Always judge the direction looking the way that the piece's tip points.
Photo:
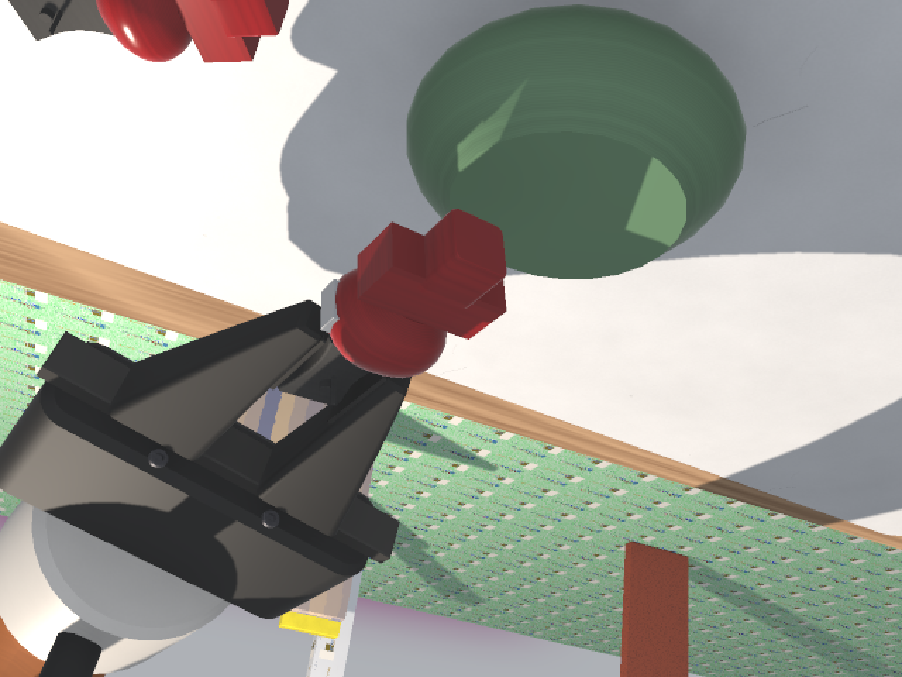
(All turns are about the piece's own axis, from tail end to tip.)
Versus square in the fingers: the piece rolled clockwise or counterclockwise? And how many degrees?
17 degrees clockwise
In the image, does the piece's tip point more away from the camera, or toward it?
toward
